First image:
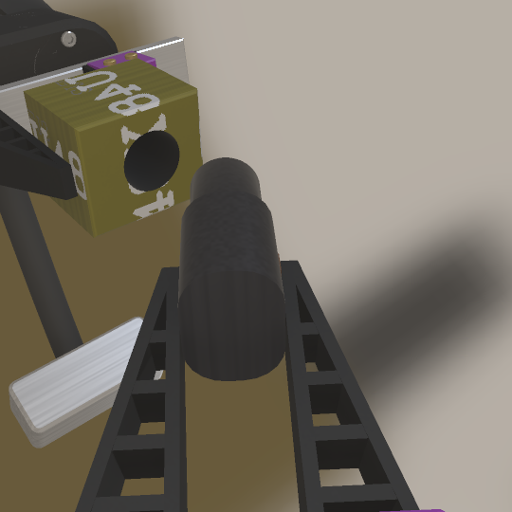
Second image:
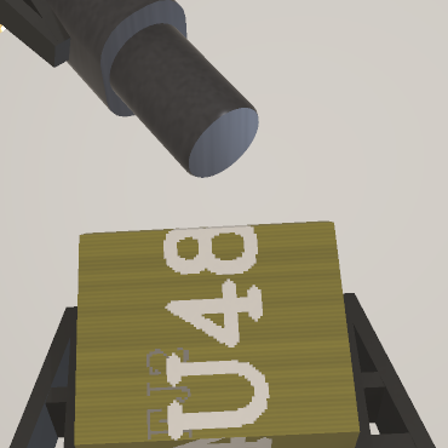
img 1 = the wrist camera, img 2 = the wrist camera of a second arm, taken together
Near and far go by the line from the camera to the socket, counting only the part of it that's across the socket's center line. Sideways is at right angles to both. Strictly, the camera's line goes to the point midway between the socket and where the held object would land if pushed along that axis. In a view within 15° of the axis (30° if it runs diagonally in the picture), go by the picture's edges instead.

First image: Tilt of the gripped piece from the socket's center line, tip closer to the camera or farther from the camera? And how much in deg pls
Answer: Farther, 25 degrees
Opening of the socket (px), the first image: (152,161)
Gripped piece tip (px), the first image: (224,186)
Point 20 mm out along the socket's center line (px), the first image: (195,191)
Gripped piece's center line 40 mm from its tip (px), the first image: (230,296)
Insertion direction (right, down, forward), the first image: [-0.57, -0.44, 0.70]
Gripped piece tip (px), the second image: (224,143)
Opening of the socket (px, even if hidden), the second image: (219,281)
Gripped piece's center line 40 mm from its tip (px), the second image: (94,7)
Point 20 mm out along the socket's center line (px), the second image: (214,173)
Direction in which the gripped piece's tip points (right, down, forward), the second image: [0.59, 0.71, -0.39]
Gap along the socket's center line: 29.3 mm
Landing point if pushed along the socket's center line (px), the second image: (233,294)
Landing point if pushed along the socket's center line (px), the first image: (157,143)

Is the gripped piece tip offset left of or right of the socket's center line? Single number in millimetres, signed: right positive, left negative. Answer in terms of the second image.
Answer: +1.9

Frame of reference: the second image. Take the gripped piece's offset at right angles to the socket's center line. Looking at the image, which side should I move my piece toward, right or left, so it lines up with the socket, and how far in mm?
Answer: Left, 1.9 mm
